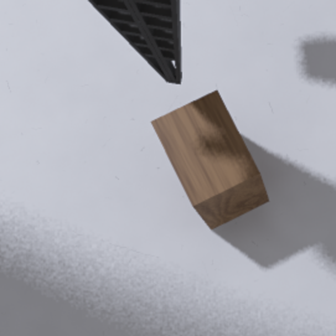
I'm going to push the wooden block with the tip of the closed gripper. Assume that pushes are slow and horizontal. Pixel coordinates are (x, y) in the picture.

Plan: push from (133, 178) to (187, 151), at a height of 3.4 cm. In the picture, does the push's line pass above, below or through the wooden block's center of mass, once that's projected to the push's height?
Above it

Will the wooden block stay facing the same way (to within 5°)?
No
